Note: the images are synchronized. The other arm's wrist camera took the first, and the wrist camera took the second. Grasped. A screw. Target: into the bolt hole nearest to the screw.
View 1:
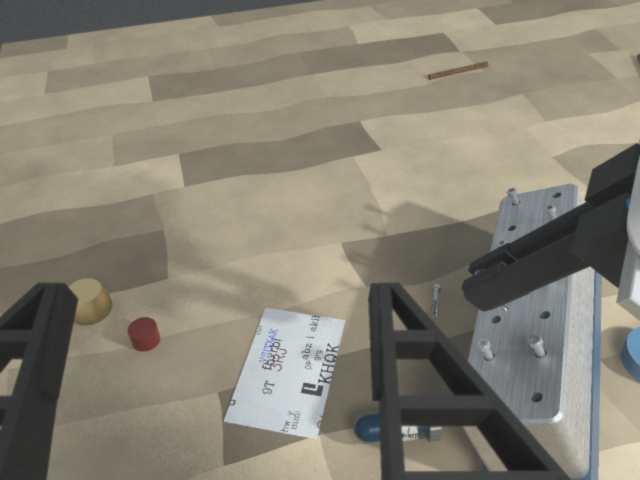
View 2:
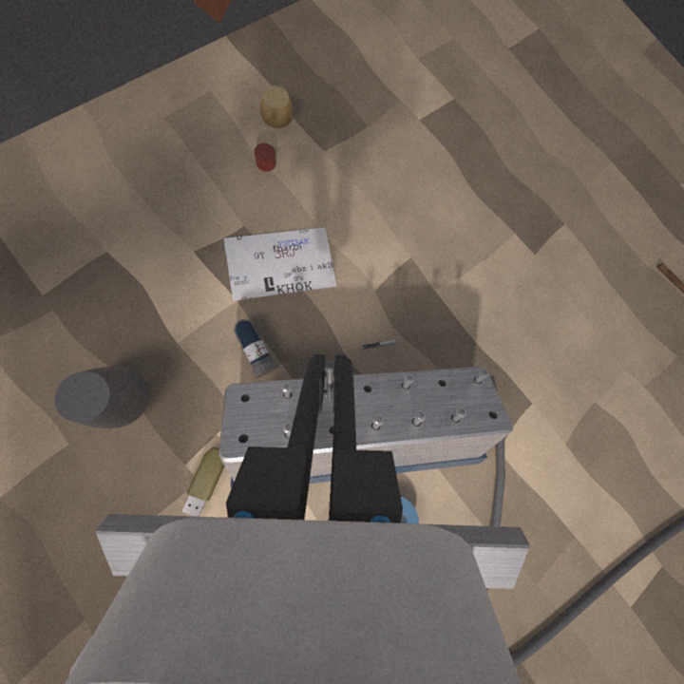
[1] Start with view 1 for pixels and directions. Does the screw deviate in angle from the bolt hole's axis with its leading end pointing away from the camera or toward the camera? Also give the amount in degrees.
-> Can't tell exactly from this view: probably between 28 degrees toward and 14 degrees away. A closer look or another angle would help.
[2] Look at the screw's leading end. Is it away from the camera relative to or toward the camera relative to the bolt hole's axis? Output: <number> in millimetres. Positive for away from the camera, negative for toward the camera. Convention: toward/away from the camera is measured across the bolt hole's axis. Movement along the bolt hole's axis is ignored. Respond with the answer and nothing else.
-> -4
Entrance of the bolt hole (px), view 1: [496, 319]
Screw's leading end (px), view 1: [507, 308]
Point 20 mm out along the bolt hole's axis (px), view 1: [483, 293]
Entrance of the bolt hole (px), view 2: [328, 391]
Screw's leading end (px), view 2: [329, 397]
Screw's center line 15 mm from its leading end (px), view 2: [329, 381]
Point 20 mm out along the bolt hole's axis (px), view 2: [330, 374]
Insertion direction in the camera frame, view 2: [-0.09, 0.61, 0.79]
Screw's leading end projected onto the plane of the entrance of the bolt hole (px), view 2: [329, 404]
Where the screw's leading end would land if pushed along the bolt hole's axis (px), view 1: [511, 319]
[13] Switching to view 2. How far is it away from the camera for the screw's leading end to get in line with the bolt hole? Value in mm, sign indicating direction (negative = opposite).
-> 8
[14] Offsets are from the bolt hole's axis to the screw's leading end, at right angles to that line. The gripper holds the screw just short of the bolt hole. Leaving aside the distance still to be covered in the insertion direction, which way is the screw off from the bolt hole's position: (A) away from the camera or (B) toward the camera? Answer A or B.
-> B
